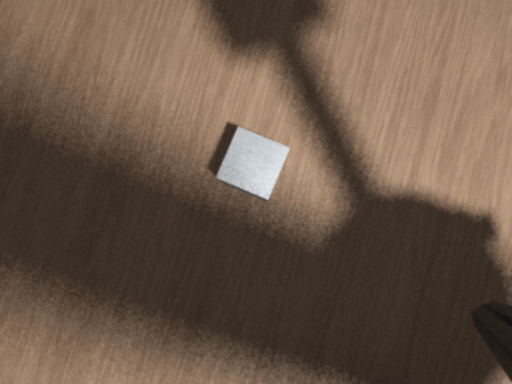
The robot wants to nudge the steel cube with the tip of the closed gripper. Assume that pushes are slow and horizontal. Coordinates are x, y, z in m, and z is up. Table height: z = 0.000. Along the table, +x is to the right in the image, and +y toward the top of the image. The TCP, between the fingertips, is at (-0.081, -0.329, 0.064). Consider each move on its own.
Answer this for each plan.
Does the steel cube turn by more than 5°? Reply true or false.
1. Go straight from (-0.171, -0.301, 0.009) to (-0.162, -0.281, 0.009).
true
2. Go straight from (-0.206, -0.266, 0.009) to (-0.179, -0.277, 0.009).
true
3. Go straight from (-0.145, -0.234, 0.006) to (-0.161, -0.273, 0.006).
true
